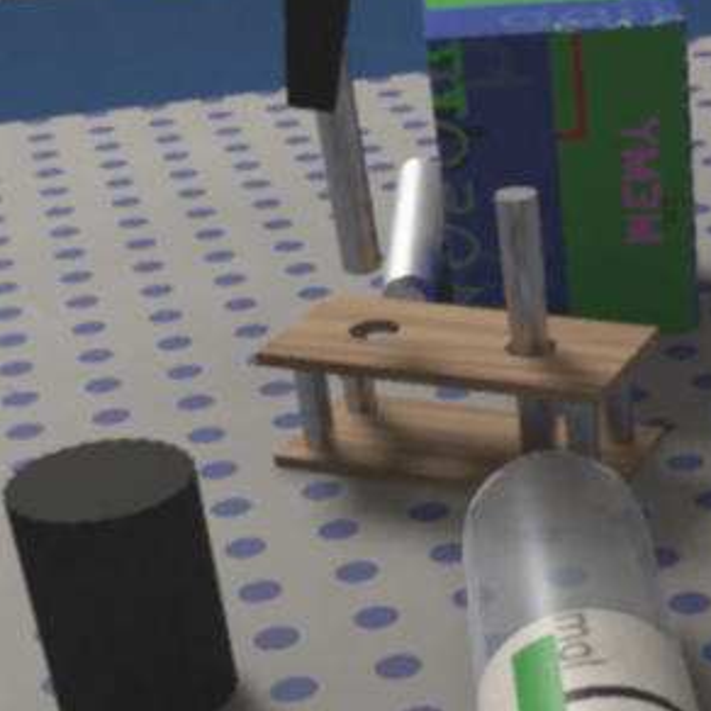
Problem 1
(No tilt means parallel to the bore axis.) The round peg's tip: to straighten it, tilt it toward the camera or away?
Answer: Toward, by 12°.
